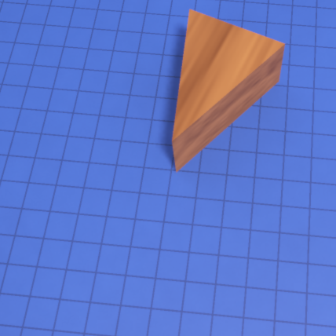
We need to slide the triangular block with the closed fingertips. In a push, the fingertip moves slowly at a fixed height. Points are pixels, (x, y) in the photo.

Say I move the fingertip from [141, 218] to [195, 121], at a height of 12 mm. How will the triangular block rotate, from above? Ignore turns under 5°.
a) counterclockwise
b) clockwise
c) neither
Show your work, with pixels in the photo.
In the photo, it goes mostly up.
The center of mass is at [216, 81].
The push's line passes through the center of mass.
Pushing up, through the center of mass, slides it with almost no turn.
Answer: c
